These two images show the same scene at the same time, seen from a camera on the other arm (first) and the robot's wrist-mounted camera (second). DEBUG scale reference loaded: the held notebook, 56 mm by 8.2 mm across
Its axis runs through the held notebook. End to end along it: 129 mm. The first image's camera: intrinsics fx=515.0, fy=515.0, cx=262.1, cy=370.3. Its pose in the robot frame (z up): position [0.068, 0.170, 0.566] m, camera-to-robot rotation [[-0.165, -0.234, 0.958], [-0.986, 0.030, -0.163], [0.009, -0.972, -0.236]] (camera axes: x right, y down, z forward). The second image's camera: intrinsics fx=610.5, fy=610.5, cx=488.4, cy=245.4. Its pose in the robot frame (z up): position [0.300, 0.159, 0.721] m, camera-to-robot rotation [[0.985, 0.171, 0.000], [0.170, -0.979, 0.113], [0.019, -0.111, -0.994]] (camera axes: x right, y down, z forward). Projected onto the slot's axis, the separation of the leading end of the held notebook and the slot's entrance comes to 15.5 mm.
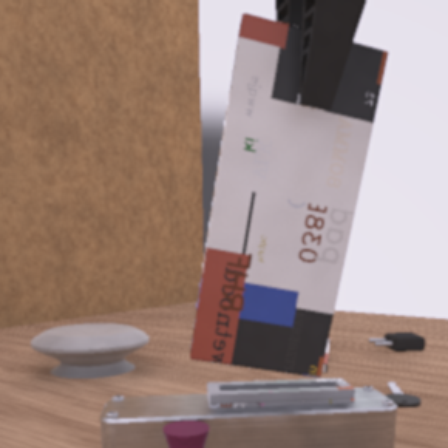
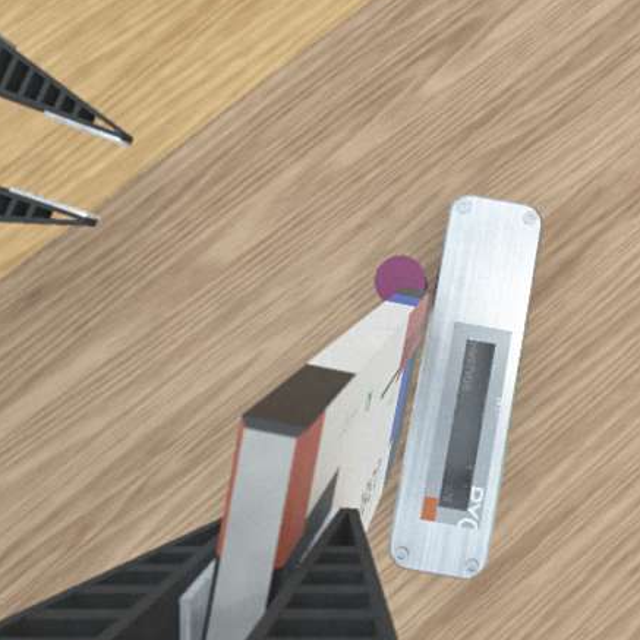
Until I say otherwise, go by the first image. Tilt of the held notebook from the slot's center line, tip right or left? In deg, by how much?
left, 10°
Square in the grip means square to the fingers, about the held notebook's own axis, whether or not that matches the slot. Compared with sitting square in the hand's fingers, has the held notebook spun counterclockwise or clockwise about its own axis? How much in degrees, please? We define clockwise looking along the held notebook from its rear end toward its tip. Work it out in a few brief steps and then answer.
Across its tip, its midline runs from (190, 357) to (316, 376)
Square in the fingers, that would run from (191, 360) to (312, 373)
So it's rolled about 11° clockwise
Final answer: clockwise, 11°
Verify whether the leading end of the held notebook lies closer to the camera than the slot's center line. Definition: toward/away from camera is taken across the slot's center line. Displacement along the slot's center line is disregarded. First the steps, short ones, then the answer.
Tip at (255, 367), slot at (279, 385)
Gap along the axis ≈ 15.5 mm
Pushed straight in, it lands at (254, 402)
Its miss has a component of 16.4 px closer to the camera
Scale that way ≈ 0.61 px/mm
Offset = 16.4 / 0.61 = 26.9 mm
Final answer: yes
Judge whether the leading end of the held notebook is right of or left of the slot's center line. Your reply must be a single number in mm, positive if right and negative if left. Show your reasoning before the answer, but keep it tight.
Tip at (255, 367), slot at (279, 385)
Gap along the axis ≈ 15.5 mm
Pushed straight in, it lands at (254, 402)
Its miss has a component of 24.6 px left
Scale that way ≈ 2.18 px/mm
Offset = 24.6 / 2.18 = 11.3 mm
Final answer: -11.3
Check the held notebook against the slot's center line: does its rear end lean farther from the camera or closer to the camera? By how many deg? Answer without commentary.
farther, 1°
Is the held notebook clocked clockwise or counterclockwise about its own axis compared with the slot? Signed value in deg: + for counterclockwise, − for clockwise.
-1
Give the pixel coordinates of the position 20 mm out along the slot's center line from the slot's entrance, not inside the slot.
(280, 345)
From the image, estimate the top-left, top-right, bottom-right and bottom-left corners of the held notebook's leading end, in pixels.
(190, 356), (315, 374), (318, 378), (190, 359)
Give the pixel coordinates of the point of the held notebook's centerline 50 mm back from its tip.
(276, 248)
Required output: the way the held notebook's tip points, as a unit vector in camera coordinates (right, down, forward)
[-0.18, 0.96, 0.21]
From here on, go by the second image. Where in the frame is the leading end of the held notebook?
(401, 370)
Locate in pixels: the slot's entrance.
(467, 423)
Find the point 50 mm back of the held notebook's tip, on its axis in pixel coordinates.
(369, 423)
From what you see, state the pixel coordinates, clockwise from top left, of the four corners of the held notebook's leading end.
(408, 287), (426, 291), (395, 452), (376, 449)
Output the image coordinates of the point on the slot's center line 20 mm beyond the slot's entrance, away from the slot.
(466, 435)
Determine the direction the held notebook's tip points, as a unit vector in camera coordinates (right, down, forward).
[0.02, -0.06, 1.00]
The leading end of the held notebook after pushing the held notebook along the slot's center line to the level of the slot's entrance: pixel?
(406, 366)
